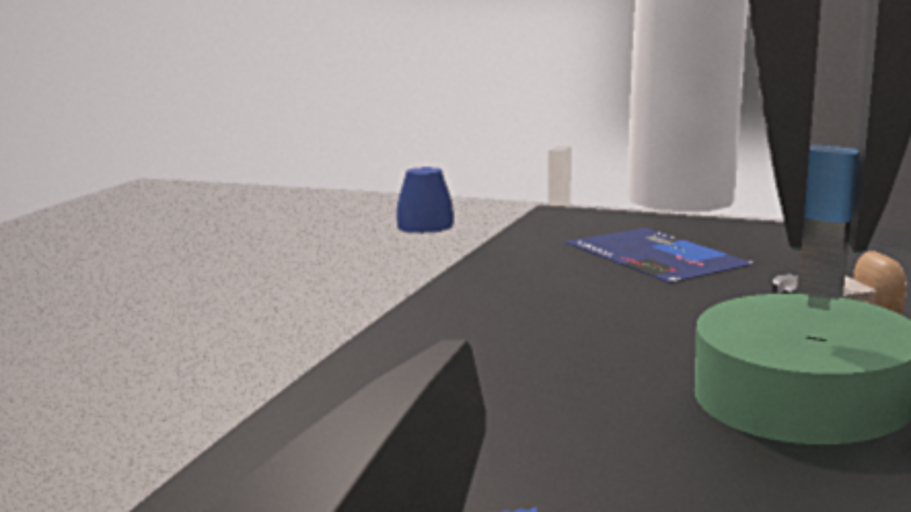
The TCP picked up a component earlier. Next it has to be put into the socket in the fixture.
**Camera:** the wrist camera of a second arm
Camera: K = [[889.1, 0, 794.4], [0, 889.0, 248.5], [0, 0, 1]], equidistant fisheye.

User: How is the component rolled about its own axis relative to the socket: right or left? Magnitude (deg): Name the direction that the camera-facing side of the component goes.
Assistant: Can't tell exactly from this view: somewhere between 13 degrees left and 29 degrees right. I'd look again from closer, or from another side.
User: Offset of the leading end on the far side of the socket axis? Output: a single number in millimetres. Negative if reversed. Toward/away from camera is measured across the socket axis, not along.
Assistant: 0.1
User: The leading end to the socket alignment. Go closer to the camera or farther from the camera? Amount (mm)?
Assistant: Closer, 0.1 mm
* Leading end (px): (818, 308)
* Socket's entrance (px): (816, 338)
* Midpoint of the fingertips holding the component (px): (825, 246)
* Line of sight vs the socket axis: 70 degrees
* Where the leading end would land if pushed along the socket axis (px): (816, 338)
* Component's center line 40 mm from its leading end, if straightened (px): (828, 180)
